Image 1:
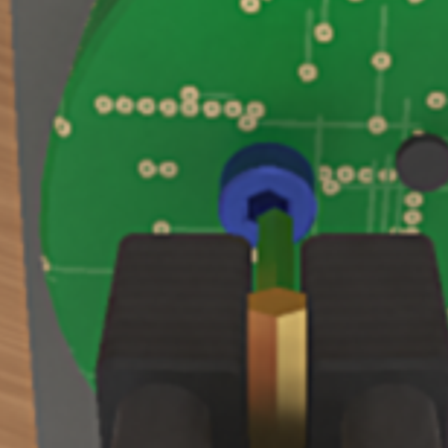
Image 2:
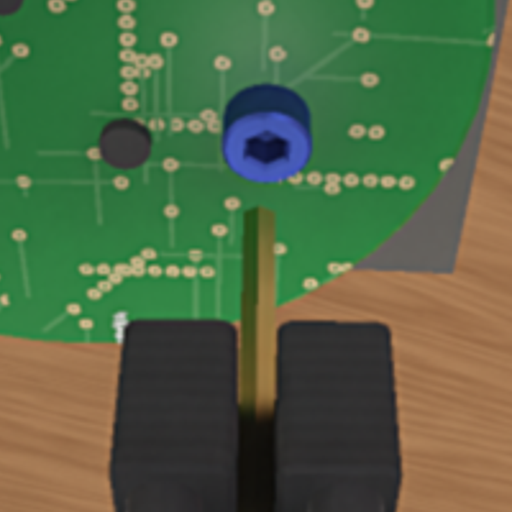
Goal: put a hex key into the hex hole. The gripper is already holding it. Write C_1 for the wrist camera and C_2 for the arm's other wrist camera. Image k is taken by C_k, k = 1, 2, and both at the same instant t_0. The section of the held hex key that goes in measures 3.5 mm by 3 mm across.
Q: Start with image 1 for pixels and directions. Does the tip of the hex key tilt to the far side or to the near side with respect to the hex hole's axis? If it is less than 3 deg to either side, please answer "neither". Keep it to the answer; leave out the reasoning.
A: Far side

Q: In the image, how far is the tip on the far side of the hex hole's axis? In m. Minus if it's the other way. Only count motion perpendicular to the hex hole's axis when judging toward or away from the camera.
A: -0.003

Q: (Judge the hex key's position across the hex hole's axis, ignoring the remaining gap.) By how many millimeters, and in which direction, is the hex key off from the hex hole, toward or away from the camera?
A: 3 mm toward the camera

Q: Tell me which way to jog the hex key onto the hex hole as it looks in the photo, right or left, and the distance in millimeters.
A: Left, 1 millimeter

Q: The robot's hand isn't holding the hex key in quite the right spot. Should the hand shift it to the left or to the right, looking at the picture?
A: It should shift it to the left.
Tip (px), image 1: [275, 225]
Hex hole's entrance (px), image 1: [267, 212]
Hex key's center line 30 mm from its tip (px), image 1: [276, 416]
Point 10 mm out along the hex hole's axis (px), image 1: [266, 274]
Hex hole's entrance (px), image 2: [266, 150]
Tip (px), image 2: [259, 216]
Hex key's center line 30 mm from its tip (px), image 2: [255, 497]
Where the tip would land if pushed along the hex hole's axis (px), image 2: [259, 171]
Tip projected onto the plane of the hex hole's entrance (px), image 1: [275, 186]

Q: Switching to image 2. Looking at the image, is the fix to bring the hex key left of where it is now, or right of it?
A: The fix is to bring it right.

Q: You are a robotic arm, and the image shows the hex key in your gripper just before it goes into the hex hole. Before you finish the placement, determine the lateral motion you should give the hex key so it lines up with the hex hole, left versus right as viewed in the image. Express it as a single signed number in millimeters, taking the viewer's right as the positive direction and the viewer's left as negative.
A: +1 mm
